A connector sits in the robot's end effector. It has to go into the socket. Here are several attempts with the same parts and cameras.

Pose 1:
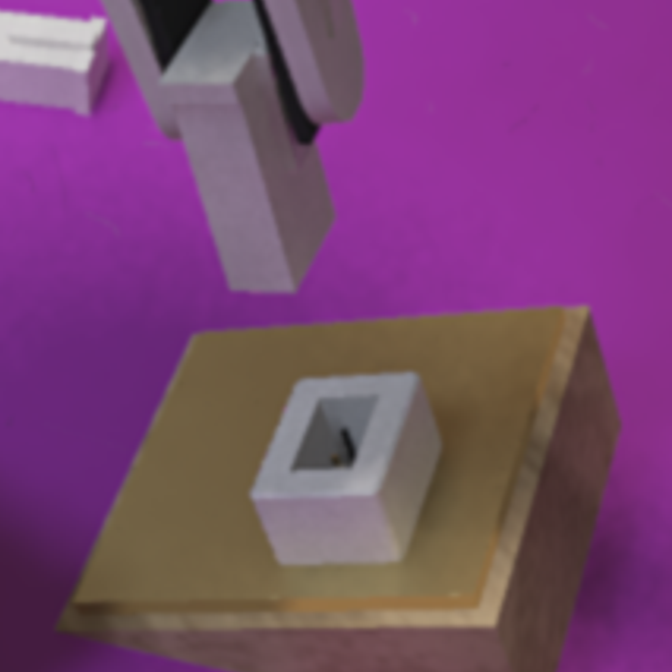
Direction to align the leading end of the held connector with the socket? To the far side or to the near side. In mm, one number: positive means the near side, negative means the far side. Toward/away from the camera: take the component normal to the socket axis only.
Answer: -10.5

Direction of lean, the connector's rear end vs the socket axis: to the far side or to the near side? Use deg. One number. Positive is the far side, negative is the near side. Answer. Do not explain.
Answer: -2

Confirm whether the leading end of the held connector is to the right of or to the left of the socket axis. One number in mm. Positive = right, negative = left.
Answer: 1.4

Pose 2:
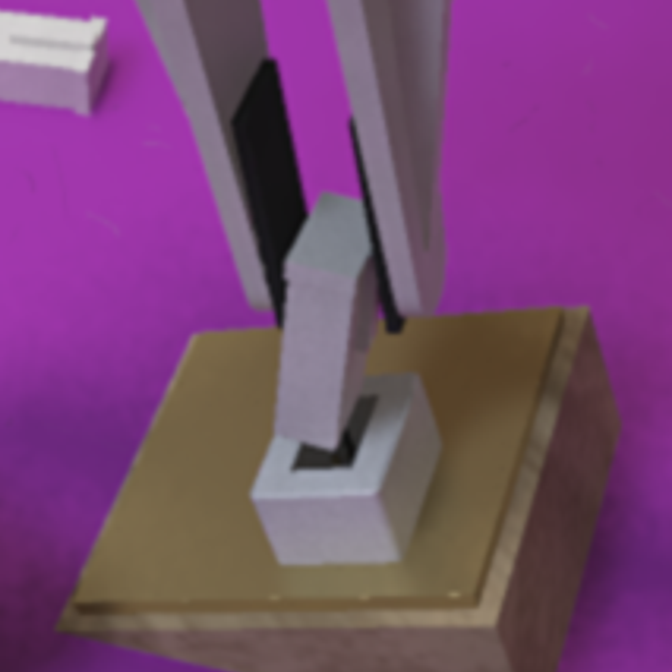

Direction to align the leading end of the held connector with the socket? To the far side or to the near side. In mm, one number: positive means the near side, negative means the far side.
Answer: 1.2

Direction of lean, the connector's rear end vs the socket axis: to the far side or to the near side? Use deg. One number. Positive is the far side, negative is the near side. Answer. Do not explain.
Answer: -7

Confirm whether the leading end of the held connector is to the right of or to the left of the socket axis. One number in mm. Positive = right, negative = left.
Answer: -0.9

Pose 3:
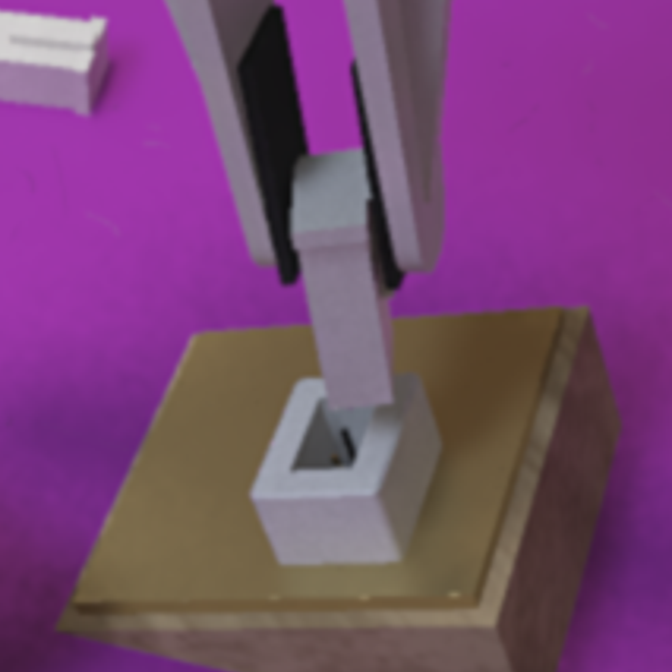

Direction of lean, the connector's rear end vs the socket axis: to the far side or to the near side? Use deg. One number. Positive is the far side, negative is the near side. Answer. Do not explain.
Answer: -3

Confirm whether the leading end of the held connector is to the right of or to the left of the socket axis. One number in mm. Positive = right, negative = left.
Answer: 4.8

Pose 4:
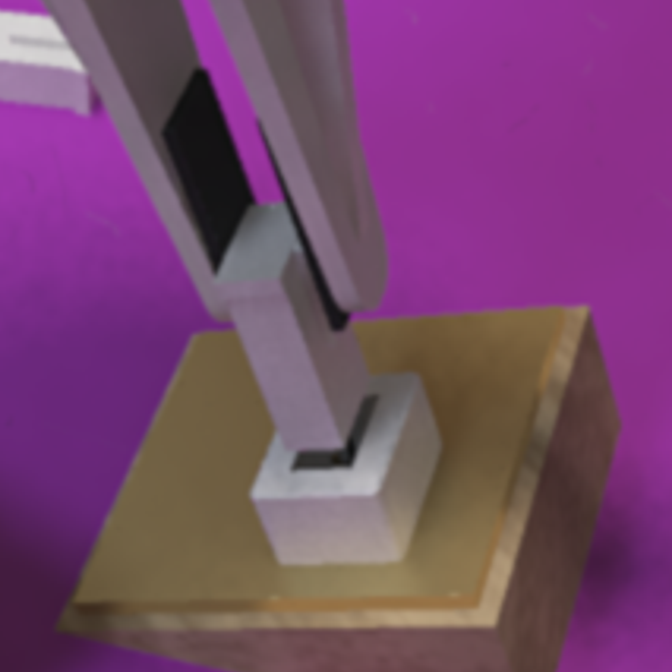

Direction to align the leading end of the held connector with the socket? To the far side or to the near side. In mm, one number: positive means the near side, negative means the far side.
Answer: 0.0

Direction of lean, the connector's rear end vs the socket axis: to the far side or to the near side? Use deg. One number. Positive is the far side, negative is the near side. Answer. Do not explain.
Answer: 0

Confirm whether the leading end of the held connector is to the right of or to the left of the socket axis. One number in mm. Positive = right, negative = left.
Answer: 0.0

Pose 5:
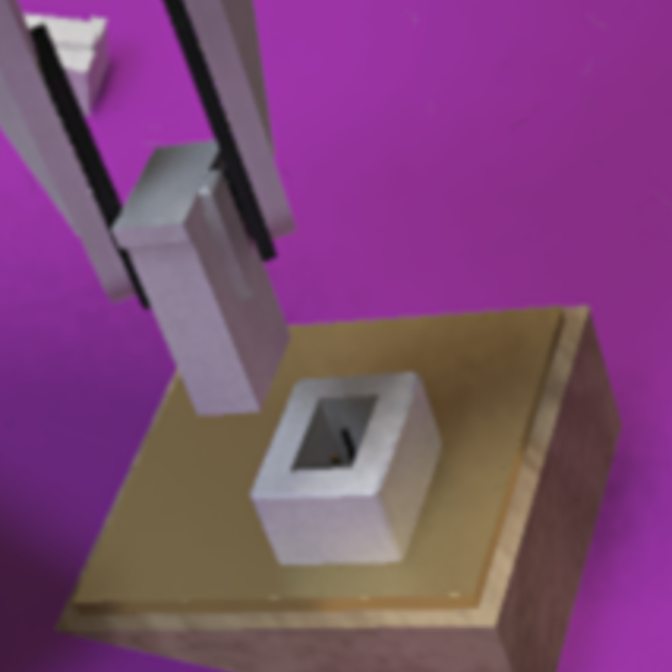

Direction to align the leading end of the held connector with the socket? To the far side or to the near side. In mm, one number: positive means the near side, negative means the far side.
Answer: -9.4

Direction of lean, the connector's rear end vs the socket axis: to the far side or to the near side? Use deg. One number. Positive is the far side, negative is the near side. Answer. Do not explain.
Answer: 0

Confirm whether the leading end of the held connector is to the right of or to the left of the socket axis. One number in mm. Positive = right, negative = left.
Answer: -6.6

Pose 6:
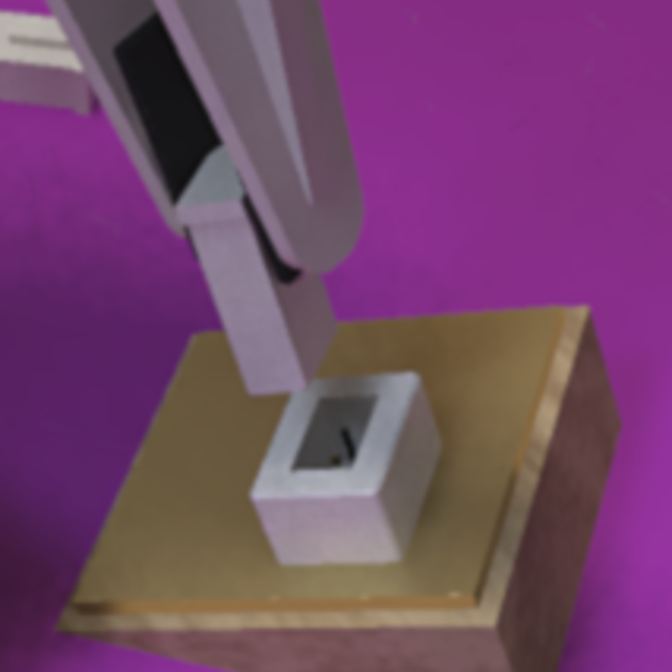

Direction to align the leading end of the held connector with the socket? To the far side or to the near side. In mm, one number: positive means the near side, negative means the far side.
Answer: 2.5

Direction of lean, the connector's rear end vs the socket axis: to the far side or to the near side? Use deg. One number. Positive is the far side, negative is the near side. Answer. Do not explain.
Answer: 6

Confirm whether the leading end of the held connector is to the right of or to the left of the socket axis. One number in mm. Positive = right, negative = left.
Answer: -1.4

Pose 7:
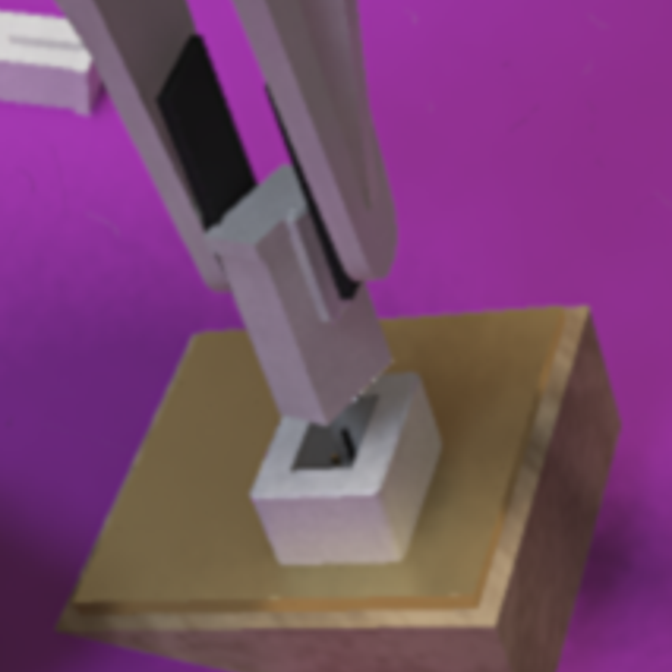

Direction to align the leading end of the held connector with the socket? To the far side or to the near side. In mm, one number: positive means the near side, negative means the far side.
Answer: -1.1

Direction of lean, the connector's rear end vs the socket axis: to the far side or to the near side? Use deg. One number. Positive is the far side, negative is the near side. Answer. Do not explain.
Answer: 3

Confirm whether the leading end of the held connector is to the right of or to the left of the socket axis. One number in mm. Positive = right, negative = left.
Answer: 1.8

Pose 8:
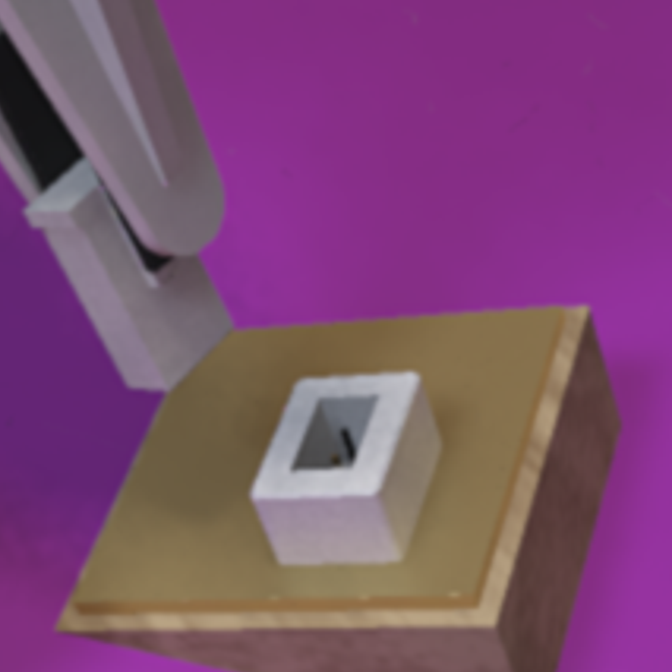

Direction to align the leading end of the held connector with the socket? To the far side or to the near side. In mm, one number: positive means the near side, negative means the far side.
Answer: 8.6

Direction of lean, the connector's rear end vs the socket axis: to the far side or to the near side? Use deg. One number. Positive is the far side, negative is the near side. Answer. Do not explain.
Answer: 8

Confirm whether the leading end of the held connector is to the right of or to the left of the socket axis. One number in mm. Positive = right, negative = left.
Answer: -12.4
